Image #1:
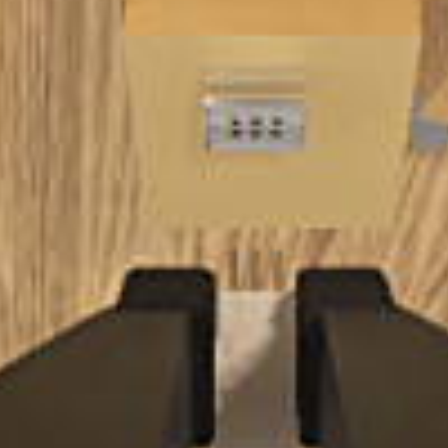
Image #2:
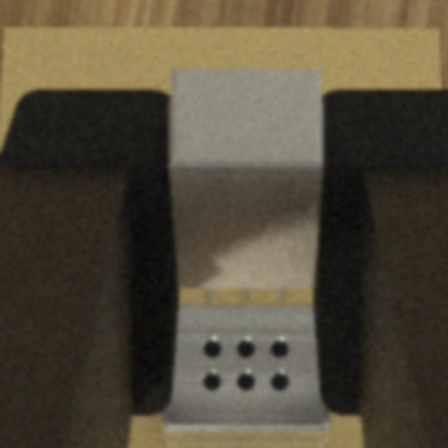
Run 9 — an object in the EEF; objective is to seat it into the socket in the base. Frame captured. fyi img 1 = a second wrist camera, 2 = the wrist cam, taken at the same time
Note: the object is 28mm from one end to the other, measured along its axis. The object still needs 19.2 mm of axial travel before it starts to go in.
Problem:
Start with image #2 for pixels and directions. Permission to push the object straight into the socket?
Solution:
Yes. It's lined up and straight, so slide it straight in.
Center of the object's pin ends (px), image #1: (255,257)
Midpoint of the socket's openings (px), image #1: (255,128)
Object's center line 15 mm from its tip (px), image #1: (255,371)
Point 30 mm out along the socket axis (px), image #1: (254,337)
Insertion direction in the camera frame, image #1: [0.01, -0.81, 0.58]
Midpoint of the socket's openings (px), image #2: (246,364)
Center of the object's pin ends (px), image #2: (246,277)
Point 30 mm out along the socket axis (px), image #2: (248,222)
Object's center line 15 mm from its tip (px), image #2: (246,196)
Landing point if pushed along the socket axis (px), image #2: (244,363)
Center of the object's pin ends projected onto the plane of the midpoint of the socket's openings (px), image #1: (256,129)

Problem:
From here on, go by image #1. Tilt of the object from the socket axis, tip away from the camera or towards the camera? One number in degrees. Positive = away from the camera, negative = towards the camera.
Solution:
0

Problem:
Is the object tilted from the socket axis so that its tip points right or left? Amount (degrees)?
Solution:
0°

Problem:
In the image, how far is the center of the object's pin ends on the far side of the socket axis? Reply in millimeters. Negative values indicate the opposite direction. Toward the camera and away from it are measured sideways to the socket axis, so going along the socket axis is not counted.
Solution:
0.1
